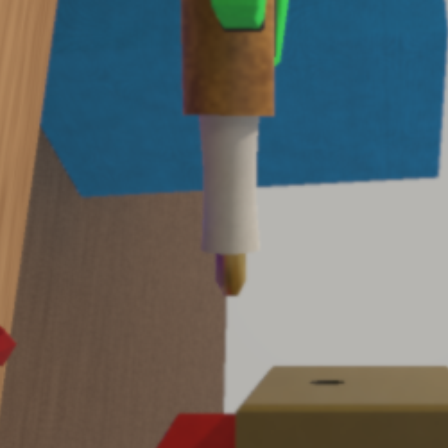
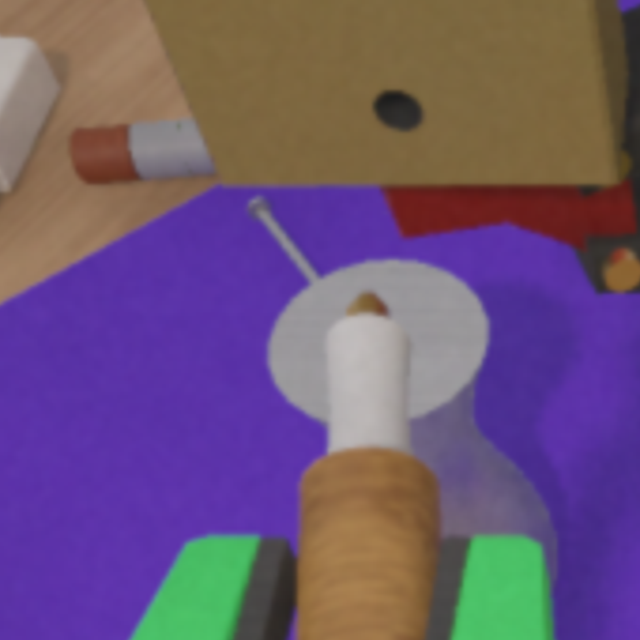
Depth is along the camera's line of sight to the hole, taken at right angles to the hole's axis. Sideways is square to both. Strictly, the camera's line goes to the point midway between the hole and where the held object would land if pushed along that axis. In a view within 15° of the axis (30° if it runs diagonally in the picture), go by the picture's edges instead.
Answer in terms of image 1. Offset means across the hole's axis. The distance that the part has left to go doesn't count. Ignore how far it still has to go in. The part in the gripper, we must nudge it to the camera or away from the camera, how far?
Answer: To the camera, 5.3 mm.

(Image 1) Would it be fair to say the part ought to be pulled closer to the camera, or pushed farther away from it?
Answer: pulled

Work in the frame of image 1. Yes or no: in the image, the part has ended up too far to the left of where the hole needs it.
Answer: Yes

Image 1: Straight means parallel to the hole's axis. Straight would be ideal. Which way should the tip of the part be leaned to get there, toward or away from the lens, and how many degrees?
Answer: Toward the lens, 9°
